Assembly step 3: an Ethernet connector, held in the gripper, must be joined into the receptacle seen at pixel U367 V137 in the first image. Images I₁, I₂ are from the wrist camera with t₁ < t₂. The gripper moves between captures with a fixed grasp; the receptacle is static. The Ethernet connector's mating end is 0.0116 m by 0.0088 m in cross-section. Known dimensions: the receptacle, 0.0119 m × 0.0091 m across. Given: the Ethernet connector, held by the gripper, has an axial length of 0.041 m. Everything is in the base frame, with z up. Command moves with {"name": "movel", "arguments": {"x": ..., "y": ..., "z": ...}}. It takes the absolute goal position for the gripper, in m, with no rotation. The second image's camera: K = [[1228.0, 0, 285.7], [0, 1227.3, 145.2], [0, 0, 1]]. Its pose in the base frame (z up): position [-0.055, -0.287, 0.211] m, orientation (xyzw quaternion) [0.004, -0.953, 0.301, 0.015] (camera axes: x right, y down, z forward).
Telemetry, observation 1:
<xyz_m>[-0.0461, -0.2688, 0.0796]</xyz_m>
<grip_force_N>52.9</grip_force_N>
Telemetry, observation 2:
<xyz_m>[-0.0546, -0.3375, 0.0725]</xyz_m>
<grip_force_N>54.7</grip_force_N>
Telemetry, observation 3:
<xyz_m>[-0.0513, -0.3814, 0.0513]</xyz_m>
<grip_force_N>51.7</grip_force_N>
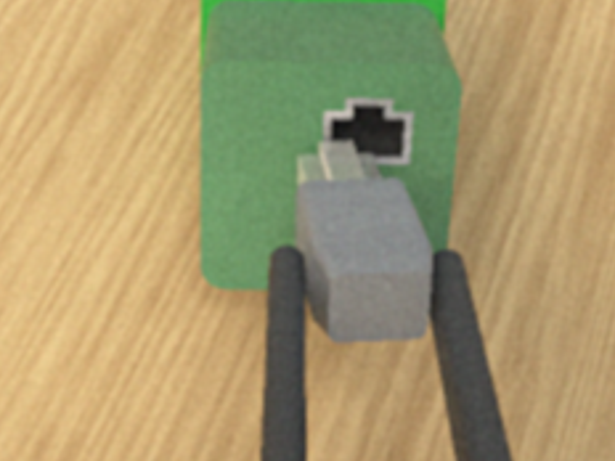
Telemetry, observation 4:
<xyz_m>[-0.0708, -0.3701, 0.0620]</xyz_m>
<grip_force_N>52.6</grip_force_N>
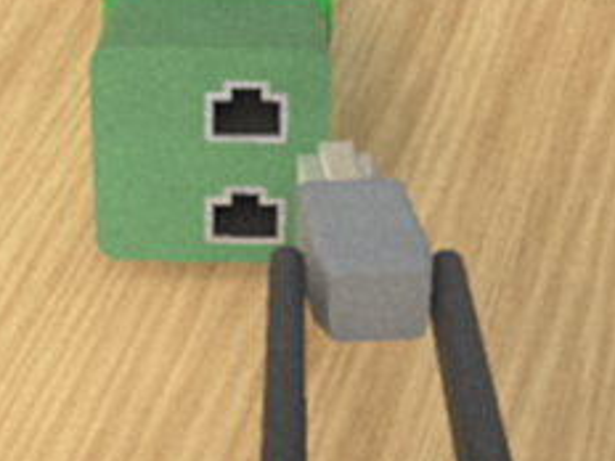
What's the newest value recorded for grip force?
52.6 N

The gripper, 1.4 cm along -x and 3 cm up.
{"name": "movel", "arguments": {"x": -0.0848, "y": -0.3701, "z": 0.0920}}
